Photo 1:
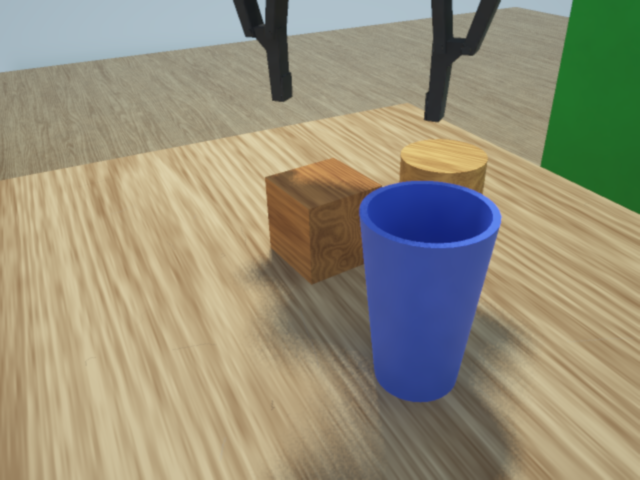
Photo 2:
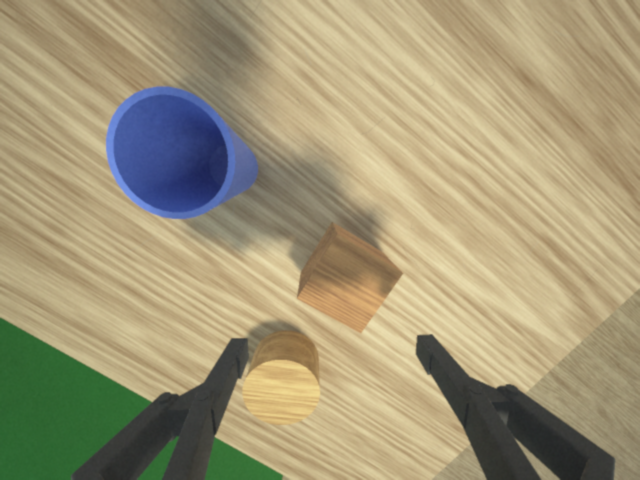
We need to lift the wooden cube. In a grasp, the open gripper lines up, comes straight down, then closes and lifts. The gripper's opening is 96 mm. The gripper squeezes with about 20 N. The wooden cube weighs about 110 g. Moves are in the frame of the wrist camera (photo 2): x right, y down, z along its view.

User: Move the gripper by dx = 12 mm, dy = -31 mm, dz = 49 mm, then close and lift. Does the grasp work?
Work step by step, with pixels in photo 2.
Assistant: Open fingertips: (282, 279) and (408, 277)
Their height above the table: 51 mm
Way in: clear.
The fingers overlap it by 7 mm from their tips.
Width at the pads: 72 mm
Once gripped, the pads press on it about 25° from head-on.
Weight: about 110 g
Center of mass: (345, 272), 4 mm horizontally from the middle of where it's gripped
The pads can hold that.
Answer: Yes
